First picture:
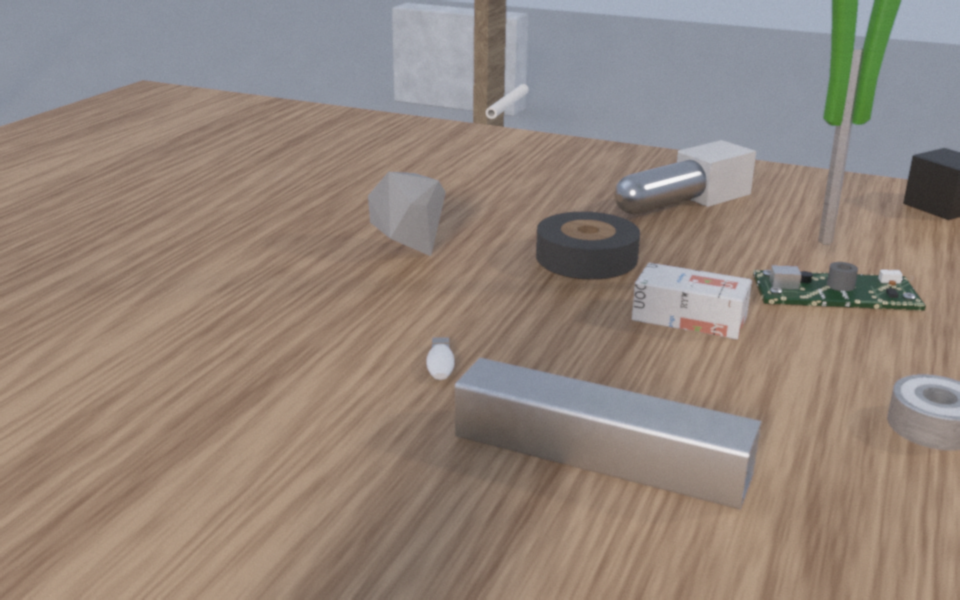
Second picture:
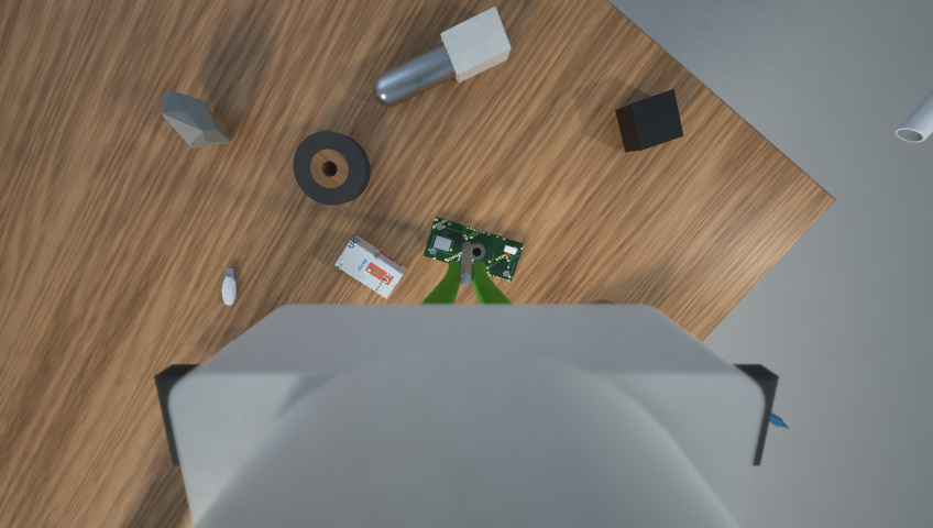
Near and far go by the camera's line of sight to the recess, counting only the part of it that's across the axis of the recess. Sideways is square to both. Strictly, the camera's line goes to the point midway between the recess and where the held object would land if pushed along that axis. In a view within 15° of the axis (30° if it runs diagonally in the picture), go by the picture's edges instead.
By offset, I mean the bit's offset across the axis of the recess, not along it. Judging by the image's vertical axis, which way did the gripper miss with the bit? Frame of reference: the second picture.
Up

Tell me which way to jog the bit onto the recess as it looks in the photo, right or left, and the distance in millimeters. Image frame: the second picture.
Right, 7 millimeters
